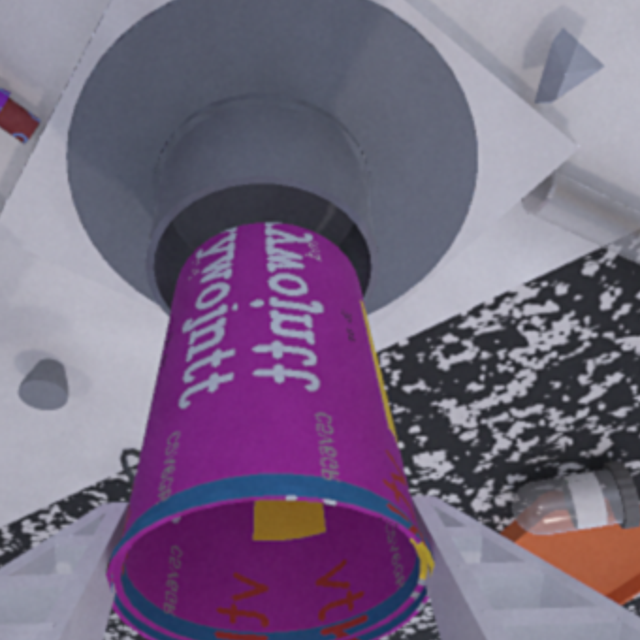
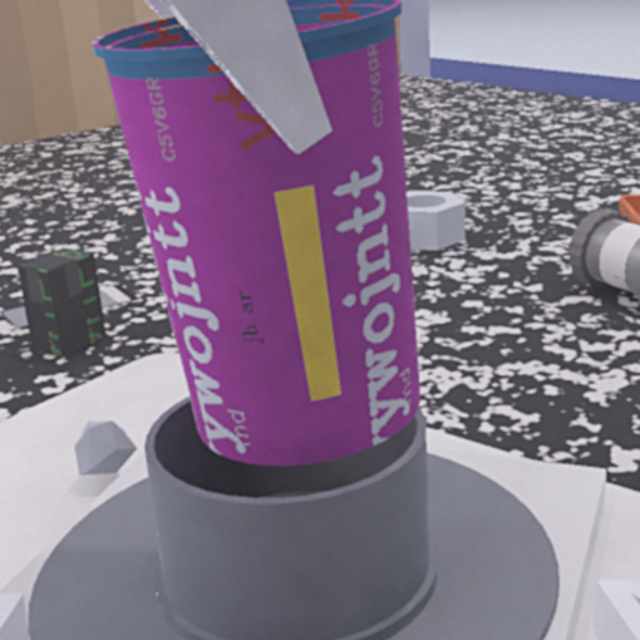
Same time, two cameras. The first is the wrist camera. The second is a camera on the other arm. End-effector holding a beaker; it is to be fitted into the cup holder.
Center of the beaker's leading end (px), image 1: x=268, y=301
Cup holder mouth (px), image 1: x=263, y=275
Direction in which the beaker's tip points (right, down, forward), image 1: [-0.04, -0.67, 0.74]
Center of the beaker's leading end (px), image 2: x=309, y=406
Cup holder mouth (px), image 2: x=286, y=429
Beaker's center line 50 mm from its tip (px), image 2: x=276, y=203
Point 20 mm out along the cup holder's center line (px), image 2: x=279, y=350
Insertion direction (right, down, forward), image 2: [0.05, 0.92, 0.39]
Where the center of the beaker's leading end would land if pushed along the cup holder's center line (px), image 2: x=310, y=421
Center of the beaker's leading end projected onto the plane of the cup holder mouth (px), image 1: x=268, y=292
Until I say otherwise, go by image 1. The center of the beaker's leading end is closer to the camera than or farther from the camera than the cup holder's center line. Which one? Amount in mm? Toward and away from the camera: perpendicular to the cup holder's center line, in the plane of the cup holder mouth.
Farther, 6 mm
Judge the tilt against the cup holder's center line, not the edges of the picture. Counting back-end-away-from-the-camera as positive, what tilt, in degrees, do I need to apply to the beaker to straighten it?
4 degrees
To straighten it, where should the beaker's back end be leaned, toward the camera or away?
It should be leaned away from the camera.
